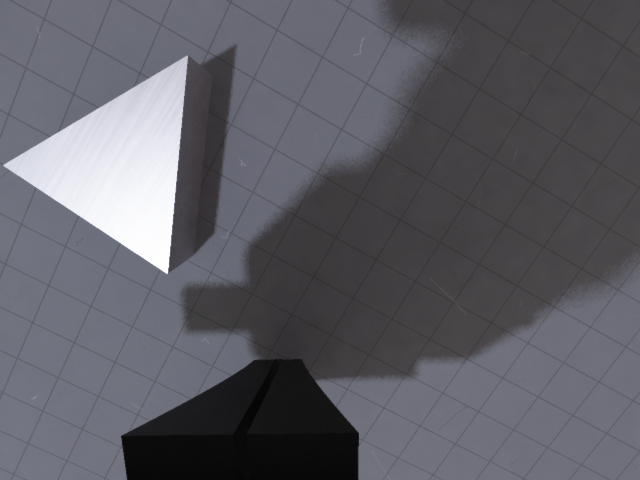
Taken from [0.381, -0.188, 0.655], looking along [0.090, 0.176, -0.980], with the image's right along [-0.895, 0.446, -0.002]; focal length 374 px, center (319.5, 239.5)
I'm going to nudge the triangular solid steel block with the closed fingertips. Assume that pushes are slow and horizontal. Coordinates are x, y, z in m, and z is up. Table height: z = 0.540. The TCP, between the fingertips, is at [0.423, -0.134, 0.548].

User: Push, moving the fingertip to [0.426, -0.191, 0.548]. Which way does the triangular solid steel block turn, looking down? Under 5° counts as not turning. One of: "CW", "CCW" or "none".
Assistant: CW

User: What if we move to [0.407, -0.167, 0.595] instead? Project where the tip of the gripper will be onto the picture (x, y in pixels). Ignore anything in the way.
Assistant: [241, 343]
